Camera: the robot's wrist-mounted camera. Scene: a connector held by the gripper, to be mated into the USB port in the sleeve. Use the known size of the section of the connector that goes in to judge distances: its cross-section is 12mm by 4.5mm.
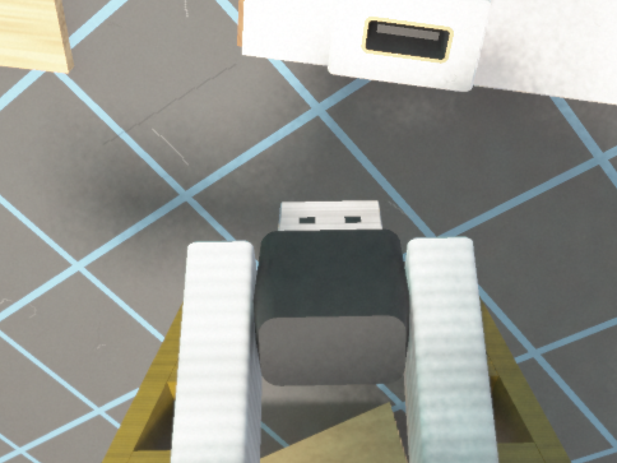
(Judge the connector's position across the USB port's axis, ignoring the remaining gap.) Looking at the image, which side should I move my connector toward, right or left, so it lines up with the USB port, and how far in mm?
Right, 8.7 mm
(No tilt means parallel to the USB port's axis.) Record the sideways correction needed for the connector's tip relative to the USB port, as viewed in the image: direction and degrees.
Right, 4.2°
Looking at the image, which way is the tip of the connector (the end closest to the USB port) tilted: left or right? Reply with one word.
left
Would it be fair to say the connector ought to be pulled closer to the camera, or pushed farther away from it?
pulled
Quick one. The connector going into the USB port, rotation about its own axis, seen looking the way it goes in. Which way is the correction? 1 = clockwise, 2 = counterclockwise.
1
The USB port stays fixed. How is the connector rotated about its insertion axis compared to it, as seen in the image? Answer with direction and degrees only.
counterclockwise 7.3 degrees
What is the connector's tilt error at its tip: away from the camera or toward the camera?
The tip is off by 14.7° away from the camera.
